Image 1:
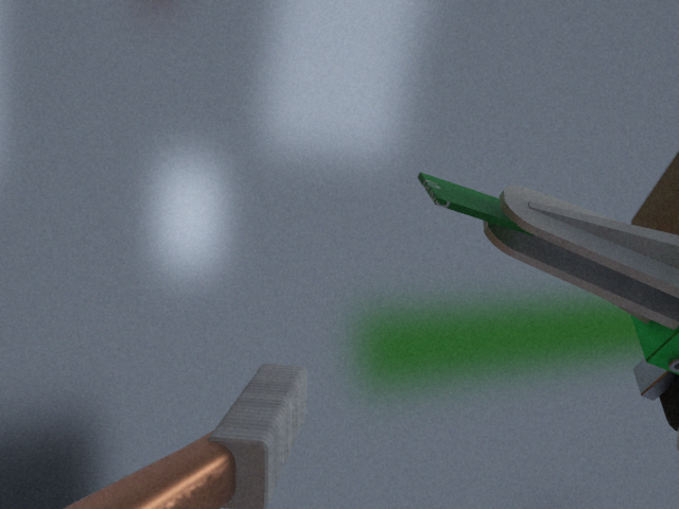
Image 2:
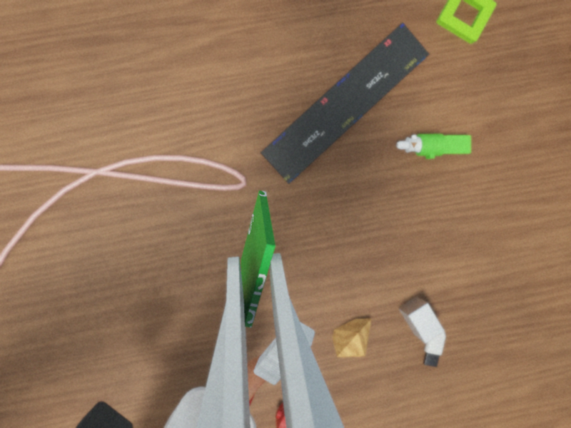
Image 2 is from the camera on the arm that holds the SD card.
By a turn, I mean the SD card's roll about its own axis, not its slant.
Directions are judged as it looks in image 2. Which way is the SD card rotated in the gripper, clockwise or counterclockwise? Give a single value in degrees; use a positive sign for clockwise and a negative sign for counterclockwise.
17.3

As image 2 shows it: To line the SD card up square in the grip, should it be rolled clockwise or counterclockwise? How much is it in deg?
counterclockwise, 17.3°

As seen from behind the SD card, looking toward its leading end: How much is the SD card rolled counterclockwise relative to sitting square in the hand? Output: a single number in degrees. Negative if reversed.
-17.3
